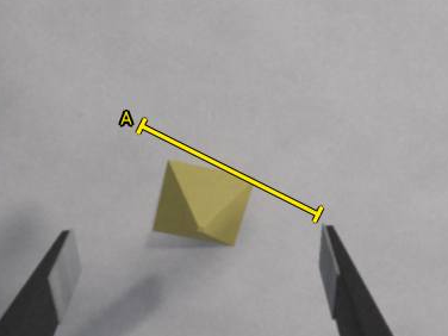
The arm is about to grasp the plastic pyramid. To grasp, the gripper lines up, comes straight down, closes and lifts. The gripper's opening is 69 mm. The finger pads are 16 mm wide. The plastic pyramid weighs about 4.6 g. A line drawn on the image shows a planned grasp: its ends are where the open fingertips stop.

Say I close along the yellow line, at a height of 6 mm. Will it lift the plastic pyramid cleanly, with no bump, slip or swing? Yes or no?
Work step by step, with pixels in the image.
Open fingertips: [141, 126] and [318, 214]
Way in: clear.
Between the pads: nothing. They close 1 mm short of it.
Answer: No
